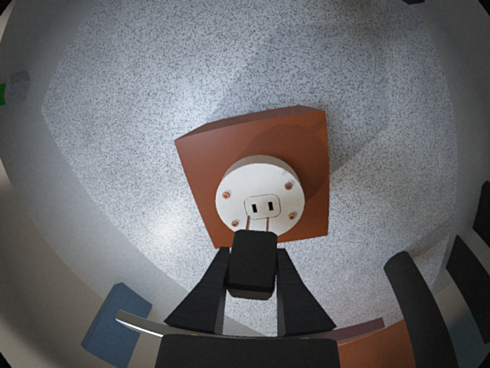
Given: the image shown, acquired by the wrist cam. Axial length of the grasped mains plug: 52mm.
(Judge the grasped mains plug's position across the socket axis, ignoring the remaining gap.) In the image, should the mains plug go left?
No

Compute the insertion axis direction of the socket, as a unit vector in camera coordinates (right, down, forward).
[0.09, -0.45, 0.89]

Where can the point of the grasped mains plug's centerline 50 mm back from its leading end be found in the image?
[249, 292]

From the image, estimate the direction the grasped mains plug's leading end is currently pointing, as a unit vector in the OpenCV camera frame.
[0.13, -0.67, 0.73]

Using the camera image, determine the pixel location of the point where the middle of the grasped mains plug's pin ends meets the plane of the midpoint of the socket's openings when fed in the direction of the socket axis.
[259, 202]

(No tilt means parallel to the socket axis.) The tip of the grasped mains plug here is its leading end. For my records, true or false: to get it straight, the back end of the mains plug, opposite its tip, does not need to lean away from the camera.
True

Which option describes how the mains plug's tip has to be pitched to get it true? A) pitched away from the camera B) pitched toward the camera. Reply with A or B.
A

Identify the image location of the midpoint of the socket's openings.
[262, 207]

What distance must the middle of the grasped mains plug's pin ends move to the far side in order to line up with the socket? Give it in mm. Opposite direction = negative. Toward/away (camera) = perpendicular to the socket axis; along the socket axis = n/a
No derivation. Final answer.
4.3

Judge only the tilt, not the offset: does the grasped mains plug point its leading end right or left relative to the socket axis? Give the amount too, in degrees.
Right, 3°

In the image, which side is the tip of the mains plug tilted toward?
Right

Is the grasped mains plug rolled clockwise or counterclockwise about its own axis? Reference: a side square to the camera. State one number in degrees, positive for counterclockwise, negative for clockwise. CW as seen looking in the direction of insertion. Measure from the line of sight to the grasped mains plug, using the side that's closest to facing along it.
3

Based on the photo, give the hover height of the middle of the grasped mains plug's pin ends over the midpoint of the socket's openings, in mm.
20.3 mm

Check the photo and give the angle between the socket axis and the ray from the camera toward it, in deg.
34°

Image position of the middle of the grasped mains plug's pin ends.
[258, 218]

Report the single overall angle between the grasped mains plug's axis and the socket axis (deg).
16°
